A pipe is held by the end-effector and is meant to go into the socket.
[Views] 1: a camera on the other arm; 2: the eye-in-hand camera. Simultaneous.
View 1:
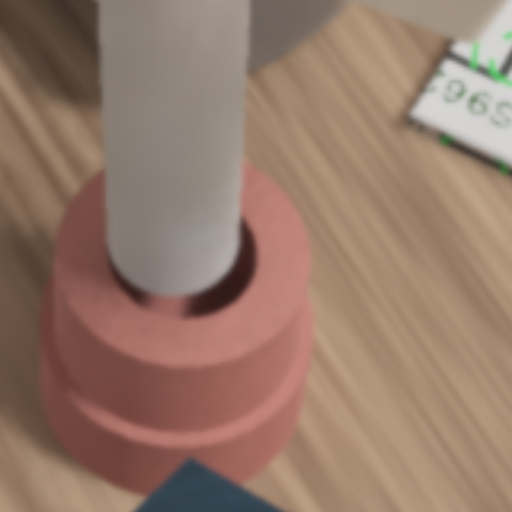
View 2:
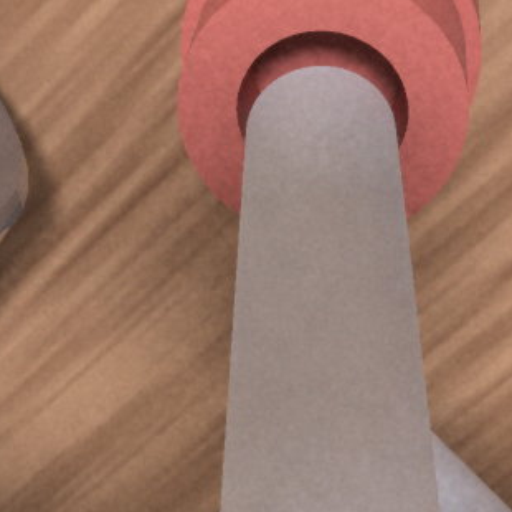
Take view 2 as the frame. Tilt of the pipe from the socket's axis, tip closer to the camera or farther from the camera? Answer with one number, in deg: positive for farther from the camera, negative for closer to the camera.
-1
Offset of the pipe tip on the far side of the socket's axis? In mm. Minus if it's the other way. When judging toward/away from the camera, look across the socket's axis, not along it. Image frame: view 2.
1
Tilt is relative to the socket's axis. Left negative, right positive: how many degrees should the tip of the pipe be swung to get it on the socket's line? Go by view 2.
4°
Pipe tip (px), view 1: (173, 237)
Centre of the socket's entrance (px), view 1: (182, 253)
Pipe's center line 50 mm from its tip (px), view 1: (174, 29)
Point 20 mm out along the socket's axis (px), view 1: (189, 169)
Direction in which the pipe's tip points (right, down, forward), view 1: [0.02, 0.60, 0.80]
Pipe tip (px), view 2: (321, 135)
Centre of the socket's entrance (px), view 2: (322, 112)
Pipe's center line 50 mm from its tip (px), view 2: (326, 378)
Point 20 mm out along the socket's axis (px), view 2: (311, 187)
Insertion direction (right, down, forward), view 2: [0.05, -0.50, 0.87]
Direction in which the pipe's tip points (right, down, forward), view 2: [-0.01, -0.52, 0.86]
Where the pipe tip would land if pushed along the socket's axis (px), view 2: (322, 124)
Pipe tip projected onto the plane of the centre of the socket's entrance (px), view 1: (171, 250)
